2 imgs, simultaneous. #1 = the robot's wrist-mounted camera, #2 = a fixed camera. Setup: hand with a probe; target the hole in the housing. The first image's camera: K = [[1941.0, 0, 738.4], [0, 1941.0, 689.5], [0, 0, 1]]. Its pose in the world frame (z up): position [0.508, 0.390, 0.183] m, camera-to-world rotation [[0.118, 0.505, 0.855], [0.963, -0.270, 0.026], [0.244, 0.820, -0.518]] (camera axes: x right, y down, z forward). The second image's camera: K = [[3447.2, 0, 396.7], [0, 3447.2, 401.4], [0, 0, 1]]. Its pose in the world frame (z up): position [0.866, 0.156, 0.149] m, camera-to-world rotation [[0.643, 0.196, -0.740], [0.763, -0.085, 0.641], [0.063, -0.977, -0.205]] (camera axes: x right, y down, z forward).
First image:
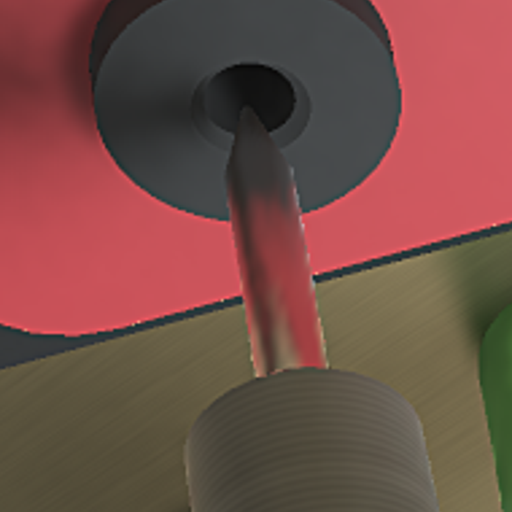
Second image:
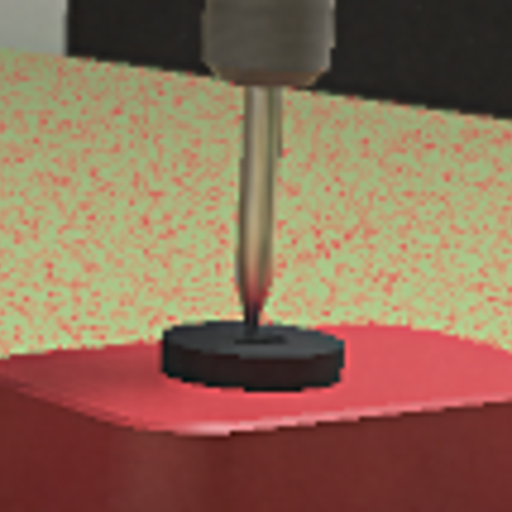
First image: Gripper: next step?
It's lined up and straight, so push it straight in.
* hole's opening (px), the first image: [251, 109]
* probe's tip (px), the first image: [247, 109]
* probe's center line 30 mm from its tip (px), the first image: [309, 471]
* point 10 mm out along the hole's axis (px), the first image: [270, 218]
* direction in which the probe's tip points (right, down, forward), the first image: [-0.25, -0.82, 0.52]
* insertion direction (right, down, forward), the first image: [-0.24, -0.82, 0.52]
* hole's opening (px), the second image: [253, 338]
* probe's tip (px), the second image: [250, 336]
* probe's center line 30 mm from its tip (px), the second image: [266, 47]
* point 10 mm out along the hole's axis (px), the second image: [258, 243]
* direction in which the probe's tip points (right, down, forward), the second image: [-0.06, 0.98, 0.20]
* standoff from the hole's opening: 0 mm
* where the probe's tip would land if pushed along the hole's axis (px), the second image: [250, 338]
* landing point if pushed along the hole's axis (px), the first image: [247, 108]
